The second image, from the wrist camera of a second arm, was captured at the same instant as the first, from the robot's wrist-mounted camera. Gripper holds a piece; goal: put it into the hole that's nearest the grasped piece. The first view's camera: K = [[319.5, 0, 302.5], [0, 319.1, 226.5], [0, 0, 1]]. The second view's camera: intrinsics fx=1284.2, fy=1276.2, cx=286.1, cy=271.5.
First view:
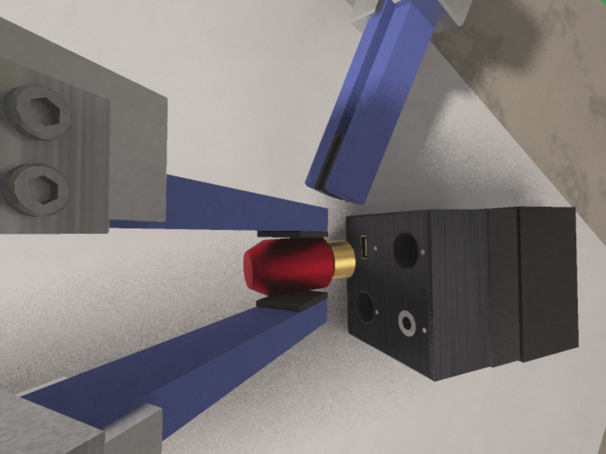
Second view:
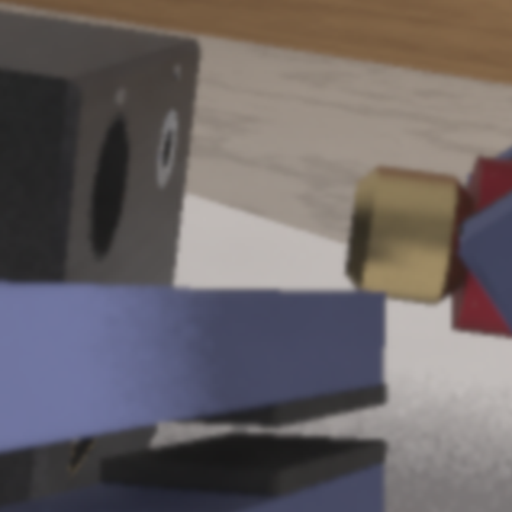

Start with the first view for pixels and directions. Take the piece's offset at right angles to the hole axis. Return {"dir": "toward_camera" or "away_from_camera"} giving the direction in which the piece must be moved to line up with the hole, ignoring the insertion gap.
{"dir": "toward_camera"}
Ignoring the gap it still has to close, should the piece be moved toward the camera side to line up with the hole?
Yes
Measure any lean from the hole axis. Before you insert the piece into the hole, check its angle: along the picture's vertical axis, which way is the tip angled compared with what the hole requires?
Up
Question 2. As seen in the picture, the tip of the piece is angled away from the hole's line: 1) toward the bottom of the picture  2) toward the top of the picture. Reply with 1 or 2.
2
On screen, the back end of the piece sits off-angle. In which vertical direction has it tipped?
Down
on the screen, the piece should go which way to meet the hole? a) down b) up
b
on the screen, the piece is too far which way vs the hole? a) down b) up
a
